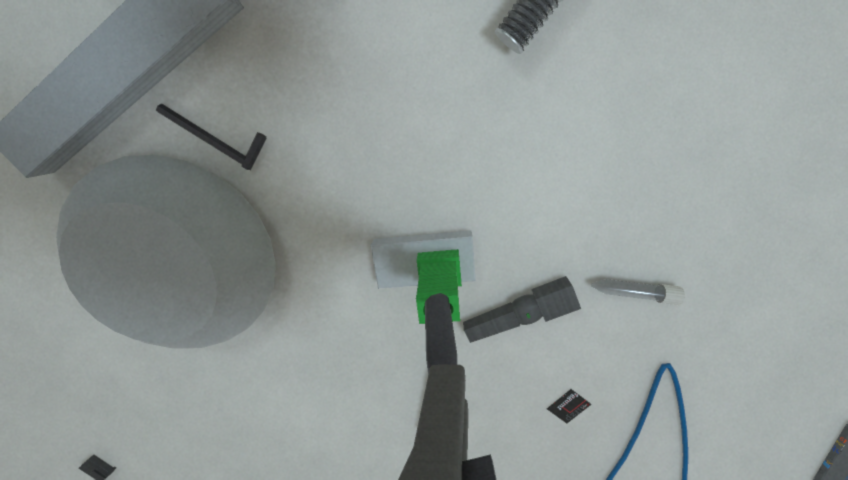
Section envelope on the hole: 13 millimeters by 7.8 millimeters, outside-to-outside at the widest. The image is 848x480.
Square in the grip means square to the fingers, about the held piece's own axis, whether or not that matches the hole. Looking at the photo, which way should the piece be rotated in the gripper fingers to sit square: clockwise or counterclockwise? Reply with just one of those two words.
clockwise
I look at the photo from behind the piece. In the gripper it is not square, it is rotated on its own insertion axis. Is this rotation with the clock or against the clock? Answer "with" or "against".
against
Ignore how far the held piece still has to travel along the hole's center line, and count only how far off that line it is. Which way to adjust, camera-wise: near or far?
Far.
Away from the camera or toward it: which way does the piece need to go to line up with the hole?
away
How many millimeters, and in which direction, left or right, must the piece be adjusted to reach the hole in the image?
1 mm, right
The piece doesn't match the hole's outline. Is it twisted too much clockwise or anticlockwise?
anticlockwise
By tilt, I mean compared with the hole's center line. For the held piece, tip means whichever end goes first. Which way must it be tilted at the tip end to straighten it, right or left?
right
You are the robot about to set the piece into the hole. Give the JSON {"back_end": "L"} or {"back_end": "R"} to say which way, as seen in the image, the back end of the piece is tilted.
{"back_end": "R"}
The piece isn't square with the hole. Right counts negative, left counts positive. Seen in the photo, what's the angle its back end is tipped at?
-3°
